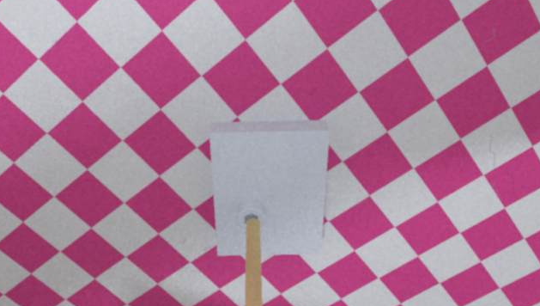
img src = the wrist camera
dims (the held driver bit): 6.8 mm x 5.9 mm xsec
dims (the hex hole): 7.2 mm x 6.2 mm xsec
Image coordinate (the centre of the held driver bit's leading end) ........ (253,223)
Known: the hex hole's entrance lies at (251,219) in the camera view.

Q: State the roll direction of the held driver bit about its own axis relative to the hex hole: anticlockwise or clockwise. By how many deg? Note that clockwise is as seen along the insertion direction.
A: 0°

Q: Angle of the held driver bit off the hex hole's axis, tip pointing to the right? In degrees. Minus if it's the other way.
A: 0

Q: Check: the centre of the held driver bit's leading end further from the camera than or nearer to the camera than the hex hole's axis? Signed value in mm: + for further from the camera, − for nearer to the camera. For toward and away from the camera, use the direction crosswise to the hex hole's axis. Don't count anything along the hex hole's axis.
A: -2.7

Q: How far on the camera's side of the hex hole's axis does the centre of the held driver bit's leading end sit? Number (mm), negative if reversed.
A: 2.7

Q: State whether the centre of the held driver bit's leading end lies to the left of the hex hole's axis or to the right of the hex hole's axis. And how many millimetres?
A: right, 0.9 mm
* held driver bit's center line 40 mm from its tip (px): (253,288)
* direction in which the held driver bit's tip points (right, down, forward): [0.01, -0.51, 0.86]
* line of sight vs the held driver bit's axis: 35°
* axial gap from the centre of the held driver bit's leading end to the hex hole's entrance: 6.9 mm
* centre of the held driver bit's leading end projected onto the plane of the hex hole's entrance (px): (253,214)
